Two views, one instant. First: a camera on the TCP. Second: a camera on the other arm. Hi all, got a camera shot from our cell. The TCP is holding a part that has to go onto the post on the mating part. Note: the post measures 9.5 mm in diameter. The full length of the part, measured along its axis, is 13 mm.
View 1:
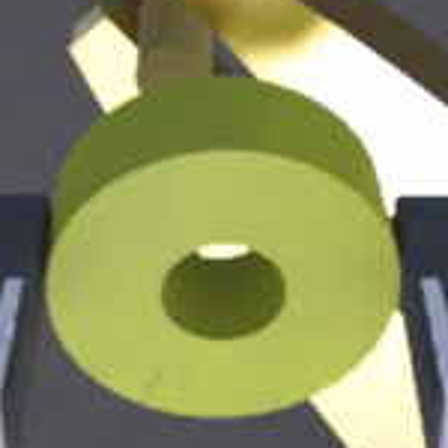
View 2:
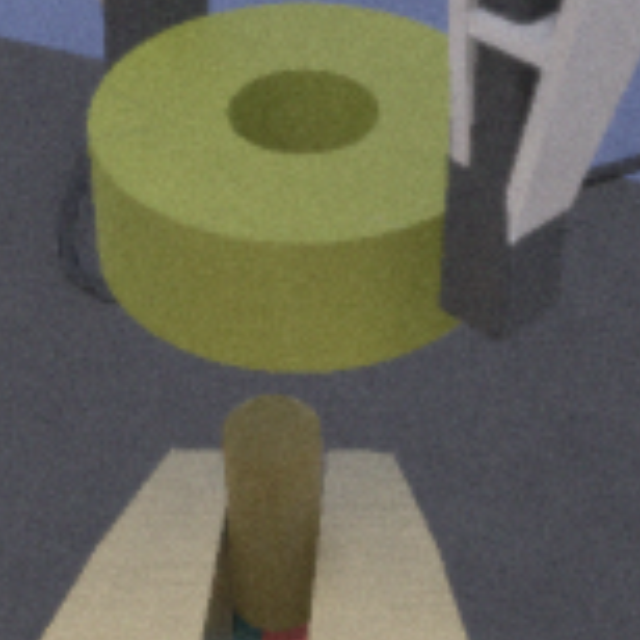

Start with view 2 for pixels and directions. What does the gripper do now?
Shift the part 3.7 mm to the left and 4.4 mm away from the viewer. Then guide it straight on.
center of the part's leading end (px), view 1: [219, 211]
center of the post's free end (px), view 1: [172, 88]
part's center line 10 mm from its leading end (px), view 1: [222, 273]
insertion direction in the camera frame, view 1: [0.01, -0.58, 0.81]
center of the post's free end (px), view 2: [270, 413]
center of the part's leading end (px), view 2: [304, 236]
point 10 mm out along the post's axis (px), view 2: [266, 332]
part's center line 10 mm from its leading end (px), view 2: [303, 141]
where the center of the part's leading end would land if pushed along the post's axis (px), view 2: [311, 443]
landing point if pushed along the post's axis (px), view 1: [219, 88]
